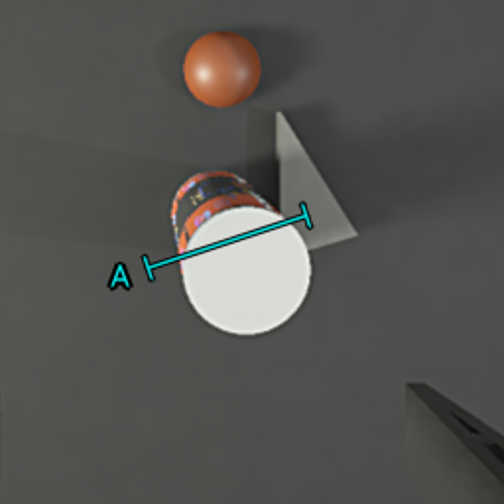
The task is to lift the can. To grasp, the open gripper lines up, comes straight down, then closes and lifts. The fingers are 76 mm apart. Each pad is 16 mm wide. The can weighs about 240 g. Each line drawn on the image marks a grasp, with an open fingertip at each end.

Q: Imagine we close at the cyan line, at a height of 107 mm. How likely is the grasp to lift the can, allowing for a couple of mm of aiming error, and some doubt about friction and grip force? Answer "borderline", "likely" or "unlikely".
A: likely
